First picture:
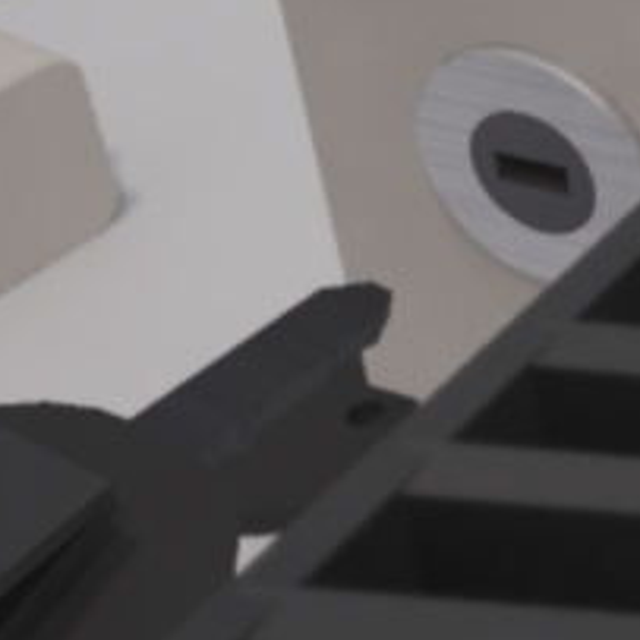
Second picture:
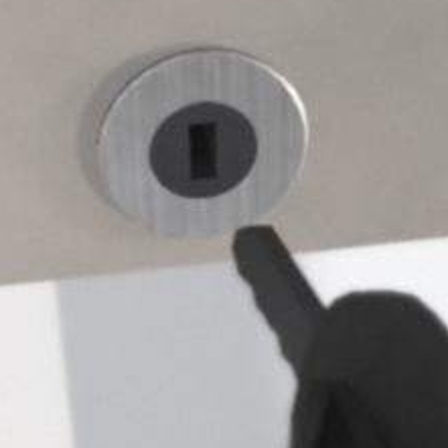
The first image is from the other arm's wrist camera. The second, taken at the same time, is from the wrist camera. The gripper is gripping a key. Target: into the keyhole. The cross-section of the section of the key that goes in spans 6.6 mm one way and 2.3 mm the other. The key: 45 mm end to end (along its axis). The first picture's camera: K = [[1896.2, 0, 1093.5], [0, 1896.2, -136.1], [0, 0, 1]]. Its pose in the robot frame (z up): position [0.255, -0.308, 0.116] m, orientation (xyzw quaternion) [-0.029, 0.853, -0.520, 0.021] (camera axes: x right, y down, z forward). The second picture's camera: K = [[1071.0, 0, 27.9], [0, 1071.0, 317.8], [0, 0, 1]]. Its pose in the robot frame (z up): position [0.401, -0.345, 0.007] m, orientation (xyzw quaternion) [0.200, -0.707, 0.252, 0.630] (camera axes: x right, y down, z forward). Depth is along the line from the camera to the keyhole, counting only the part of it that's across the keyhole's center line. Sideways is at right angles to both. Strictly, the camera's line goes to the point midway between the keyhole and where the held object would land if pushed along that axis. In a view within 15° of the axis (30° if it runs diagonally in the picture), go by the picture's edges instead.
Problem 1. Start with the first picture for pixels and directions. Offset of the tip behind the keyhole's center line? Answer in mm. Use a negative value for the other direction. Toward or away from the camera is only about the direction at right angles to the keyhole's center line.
-1.2
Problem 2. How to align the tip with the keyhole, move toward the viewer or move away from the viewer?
away
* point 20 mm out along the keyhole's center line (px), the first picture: x=376, y=322
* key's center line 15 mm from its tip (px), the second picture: x=295, y=323
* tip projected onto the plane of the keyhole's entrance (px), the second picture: x=217, y=150
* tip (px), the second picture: x=244, y=238
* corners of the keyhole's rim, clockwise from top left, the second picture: x=188, y=124, x=215, y=121, x=217, y=177, x=191, y=180
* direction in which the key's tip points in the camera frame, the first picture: [0.35, -0.29, 0.89]
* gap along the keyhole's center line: 19.1 mm
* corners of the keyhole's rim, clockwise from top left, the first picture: x=493, y=149, x=566, y=167, x=571, y=197, x=498, y=179
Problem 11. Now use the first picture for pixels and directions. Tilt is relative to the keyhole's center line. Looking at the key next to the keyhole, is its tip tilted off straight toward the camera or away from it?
Its tip is tilted off away from the camera.
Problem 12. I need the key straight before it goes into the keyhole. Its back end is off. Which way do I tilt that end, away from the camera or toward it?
Away from the camera.
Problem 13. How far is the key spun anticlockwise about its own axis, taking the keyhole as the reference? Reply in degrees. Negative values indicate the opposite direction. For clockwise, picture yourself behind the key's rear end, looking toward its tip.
-13
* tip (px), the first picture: x=381, y=298
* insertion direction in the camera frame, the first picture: [0.35, -0.43, 0.83]
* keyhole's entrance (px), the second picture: x=203, y=151
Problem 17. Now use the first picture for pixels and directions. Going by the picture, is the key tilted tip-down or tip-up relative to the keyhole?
tip-down
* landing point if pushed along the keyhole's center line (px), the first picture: x=530, y=157
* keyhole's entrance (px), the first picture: x=532, y=173
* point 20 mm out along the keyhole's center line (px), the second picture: x=228, y=245
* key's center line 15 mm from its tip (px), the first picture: x=232, y=406
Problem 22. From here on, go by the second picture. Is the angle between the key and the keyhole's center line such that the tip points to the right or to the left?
left
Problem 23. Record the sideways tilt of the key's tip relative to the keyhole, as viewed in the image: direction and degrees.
Left, 8°
